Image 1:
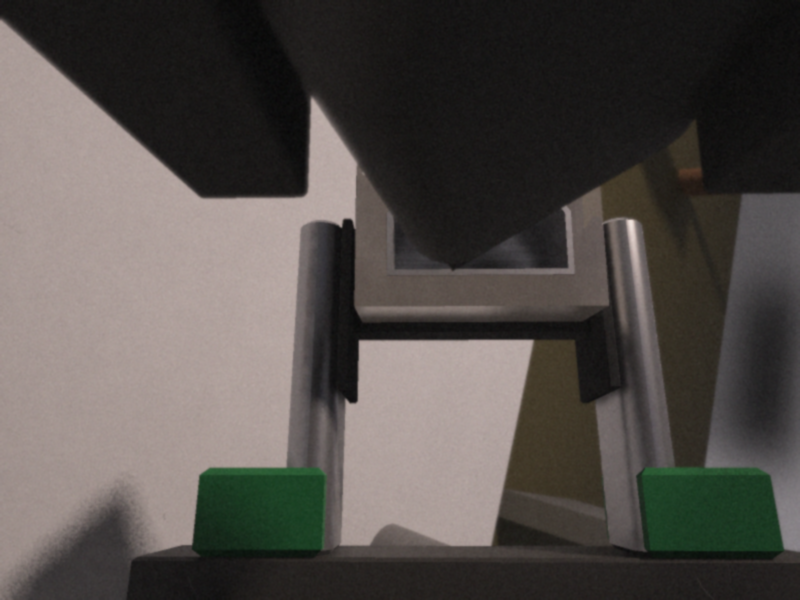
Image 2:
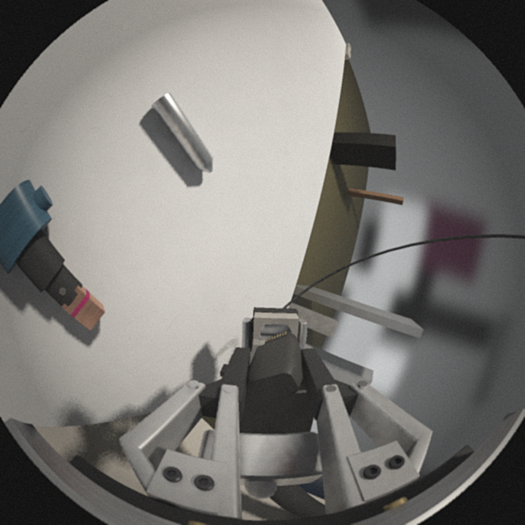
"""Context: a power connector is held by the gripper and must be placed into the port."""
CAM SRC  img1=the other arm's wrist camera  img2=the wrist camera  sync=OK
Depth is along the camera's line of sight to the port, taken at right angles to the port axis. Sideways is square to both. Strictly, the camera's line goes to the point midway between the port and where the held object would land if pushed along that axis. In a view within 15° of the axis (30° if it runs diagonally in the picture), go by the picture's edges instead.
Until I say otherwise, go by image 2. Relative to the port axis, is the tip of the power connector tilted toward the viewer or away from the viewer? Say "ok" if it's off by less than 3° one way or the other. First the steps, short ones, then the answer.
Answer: Tip at (280, 342)
30 mm back along its center line: (275, 368)
If it were straight, that would be at (284, 365)
The difference has a component of 1.6 px away from the viewer
At about 1.42 px/mm, that's 1.6 / 1.42 = 1.1 mm
Its back end leans asin(1.1 / 30) = 2° that way, so its tip points toward the viewer
=> ok

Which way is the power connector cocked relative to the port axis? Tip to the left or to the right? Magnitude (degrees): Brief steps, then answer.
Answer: Tip at (280, 342)
30 mm back along its center line: (275, 368)
If it were straight, that would be at (284, 365)
The difference has a component of 8.7 px to the left
At about 1.82 px/mm, that's 8.7 / 1.82 = 4.8 mm
Its back end leans asin(4.8 / 30) = 9° that way, so its tip points to the right
=> 9° right

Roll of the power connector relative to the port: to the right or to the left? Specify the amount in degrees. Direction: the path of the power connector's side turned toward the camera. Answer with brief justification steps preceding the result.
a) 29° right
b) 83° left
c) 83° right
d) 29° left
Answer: Across its tip, its midline runs from (265, 347) to (295, 336)
Matched to the port, that would run from (263, 340) to (297, 343)
So it's rolled about 29° to the left
=> d

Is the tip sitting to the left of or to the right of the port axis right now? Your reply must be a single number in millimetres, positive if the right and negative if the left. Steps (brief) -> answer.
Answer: Tip at (280, 342), port at (275, 332)
Gap along the axis ≈ 17.4 mm
Pushed straight in, it lands at (278, 332)
Its miss has a component of 2.8 px to the right
Scale that way ≈ 1.29 px/mm
Offset = 2.8 / 1.29 = 2.2 mm
=> 2.2
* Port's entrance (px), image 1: (478, 223)
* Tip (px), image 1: (516, 170)
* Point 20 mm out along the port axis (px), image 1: (499, 160)
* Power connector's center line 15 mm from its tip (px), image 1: (520, 109)
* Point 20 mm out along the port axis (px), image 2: (277, 343)
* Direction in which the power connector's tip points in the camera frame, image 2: [0.16, -0.11, 0.98]
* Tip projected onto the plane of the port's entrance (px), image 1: (495, 223)

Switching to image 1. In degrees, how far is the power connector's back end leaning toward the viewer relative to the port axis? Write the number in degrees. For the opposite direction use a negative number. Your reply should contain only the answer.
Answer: 7

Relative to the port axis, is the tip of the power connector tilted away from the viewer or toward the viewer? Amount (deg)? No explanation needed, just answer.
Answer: 7° away

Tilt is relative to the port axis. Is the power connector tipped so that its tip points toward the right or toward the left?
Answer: Its tip points toward the right.
